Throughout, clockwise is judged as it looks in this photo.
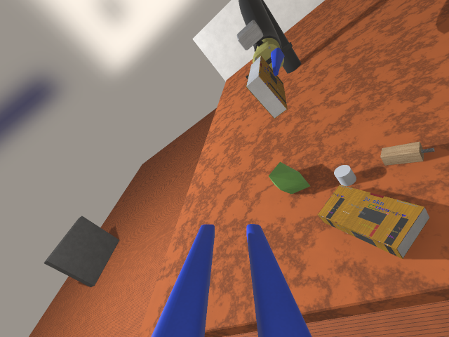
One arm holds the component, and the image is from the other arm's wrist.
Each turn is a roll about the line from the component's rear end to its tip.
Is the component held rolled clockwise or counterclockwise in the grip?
Counterclockwise
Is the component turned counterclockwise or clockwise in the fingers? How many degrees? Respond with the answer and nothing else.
5° counterclockwise
